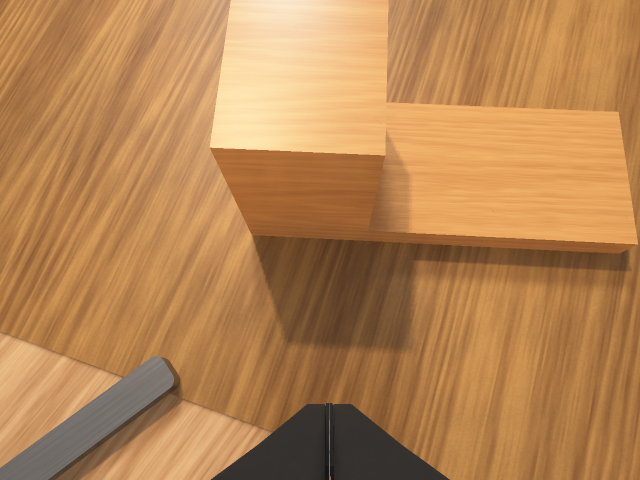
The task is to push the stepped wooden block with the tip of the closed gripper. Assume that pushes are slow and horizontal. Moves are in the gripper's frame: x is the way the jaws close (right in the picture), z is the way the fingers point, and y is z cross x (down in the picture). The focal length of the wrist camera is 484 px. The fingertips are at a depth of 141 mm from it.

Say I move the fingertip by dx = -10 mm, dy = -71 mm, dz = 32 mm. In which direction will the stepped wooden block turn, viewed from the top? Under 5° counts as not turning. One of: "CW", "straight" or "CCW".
CW

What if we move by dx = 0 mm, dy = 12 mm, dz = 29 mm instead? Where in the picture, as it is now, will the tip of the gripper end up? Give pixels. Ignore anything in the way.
(330, 407)

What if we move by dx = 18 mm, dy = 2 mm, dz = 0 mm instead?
(390, 420)

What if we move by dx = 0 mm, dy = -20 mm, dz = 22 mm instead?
(328, 325)
